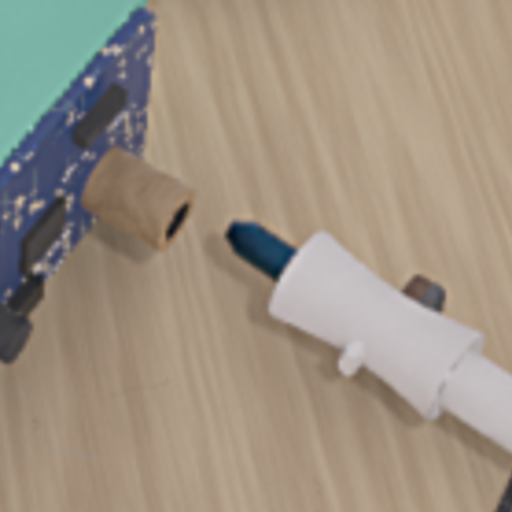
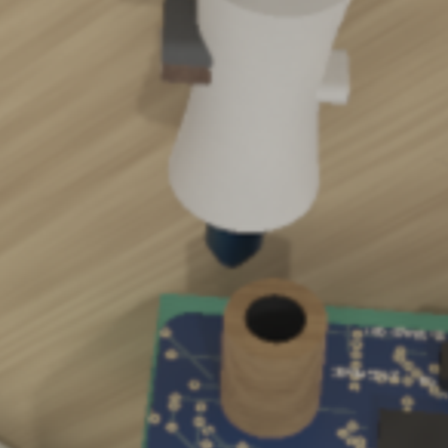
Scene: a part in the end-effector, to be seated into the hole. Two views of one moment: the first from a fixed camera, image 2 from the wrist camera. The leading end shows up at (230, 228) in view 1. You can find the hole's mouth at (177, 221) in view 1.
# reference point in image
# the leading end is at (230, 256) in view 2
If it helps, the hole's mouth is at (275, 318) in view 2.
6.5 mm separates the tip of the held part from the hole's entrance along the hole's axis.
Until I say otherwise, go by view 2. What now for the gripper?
Swing the part's back end 4 degrees to the left, pivoting on its leading end. Shift the part 4.9 mm to the right and 2.5 mm toward the viewer. Then push it straight in.
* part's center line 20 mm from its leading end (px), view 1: (339, 300)
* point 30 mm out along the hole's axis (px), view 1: (350, 320)
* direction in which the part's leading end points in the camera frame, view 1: [-0.79, -0.50, 0.36]
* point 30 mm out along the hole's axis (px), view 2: (290, 115)
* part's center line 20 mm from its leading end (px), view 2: (252, 120)
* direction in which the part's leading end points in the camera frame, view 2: [-0.13, 0.61, 0.78]
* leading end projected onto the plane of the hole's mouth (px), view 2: (229, 296)
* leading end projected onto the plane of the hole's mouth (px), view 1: (194, 207)
